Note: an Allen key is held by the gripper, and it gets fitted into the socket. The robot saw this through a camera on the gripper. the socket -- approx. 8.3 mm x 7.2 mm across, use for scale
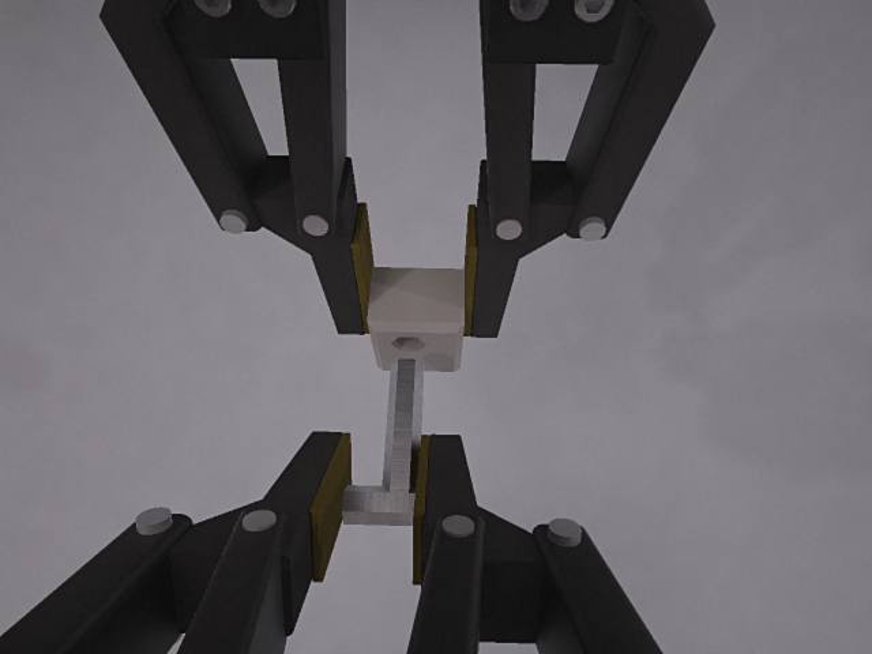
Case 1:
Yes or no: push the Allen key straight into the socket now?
Yes. It's lined up and straight, so slide it straight in.

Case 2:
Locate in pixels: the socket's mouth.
(408, 344)

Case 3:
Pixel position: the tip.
(407, 364)

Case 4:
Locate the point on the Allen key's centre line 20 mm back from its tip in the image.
(402, 452)

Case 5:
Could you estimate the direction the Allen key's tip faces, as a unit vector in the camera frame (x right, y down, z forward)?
[0.03, -0.88, 0.48]

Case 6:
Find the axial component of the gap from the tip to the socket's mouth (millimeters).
5.1

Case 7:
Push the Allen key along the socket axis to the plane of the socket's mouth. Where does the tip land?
(408, 344)
